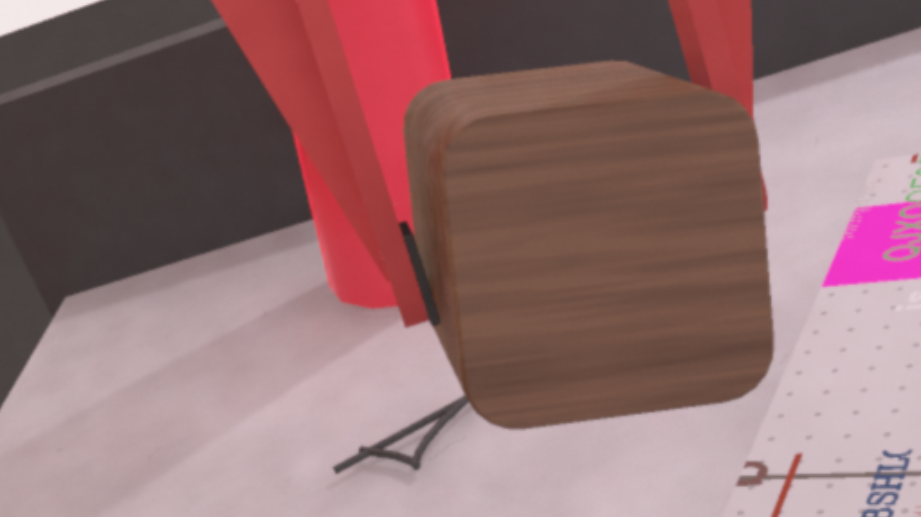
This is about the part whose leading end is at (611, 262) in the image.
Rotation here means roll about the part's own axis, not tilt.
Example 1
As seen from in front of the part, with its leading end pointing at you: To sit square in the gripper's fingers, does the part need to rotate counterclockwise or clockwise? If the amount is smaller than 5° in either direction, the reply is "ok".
Counterclockwise
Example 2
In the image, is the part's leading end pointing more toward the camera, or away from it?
Toward
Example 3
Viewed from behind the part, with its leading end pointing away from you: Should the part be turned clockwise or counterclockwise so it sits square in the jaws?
Clockwise
